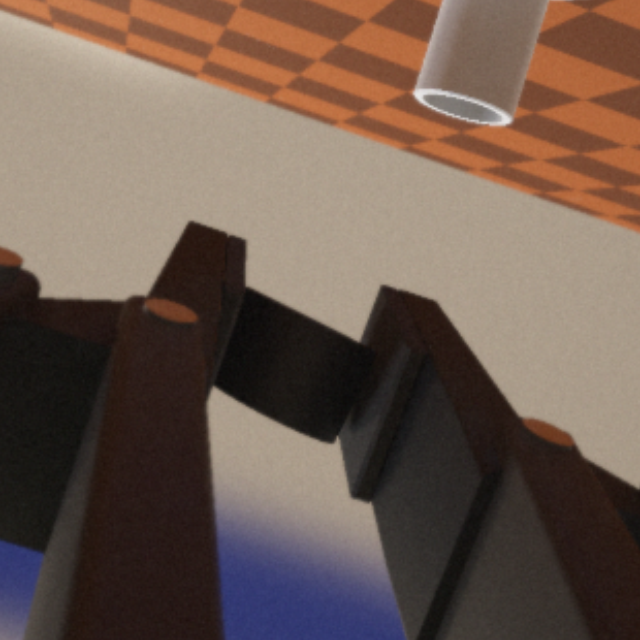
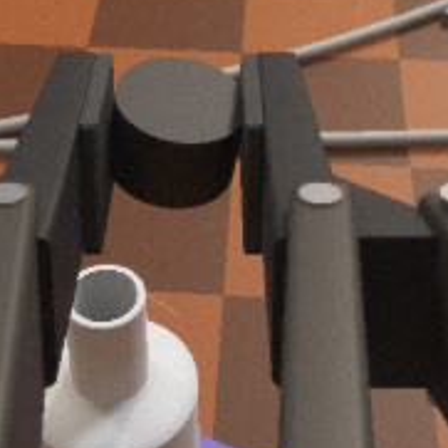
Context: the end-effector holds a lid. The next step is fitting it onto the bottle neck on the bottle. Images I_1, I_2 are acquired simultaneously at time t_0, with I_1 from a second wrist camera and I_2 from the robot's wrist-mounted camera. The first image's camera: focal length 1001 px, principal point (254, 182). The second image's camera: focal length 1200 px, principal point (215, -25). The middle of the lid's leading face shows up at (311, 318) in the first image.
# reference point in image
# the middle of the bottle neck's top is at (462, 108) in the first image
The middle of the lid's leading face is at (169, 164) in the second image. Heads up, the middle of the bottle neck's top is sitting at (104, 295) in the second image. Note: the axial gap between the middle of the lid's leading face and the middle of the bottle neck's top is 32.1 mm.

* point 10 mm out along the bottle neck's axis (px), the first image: (440, 180)
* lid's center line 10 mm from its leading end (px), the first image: (275, 391)
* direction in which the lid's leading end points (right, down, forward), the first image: [0.45, -0.89, 0.09]
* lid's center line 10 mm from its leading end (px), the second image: (179, 110)
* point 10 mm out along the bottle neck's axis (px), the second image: (100, 251)
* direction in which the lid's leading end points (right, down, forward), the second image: [-0.15, 0.82, 0.54]
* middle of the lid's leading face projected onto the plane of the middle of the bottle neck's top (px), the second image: (174, 316)
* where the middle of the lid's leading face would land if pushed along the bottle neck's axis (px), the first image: (388, 75)
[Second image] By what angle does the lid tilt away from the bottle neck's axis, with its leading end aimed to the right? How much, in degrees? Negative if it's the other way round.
-8.7
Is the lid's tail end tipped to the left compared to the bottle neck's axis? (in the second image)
no
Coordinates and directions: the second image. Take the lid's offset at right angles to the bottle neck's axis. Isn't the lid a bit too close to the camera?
Yes
